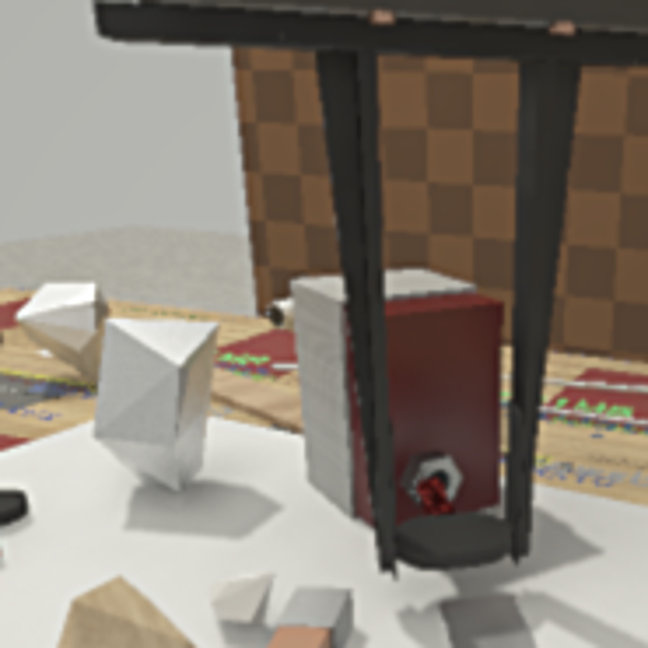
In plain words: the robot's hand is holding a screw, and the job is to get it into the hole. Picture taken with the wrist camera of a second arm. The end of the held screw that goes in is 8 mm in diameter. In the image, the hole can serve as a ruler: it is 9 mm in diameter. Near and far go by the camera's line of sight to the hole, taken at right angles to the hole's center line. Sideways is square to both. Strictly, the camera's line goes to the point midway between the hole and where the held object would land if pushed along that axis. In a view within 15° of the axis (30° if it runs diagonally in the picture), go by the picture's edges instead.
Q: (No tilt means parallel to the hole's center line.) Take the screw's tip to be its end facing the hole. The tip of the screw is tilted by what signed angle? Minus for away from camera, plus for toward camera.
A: -13°
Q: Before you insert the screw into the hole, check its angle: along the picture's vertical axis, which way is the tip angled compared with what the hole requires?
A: Up
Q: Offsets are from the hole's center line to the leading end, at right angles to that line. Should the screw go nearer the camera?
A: No
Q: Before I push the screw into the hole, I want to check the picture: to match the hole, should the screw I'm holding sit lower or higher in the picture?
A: higher
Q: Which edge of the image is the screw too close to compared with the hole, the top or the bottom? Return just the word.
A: bottom
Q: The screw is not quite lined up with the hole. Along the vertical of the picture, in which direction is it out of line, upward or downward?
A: Downward
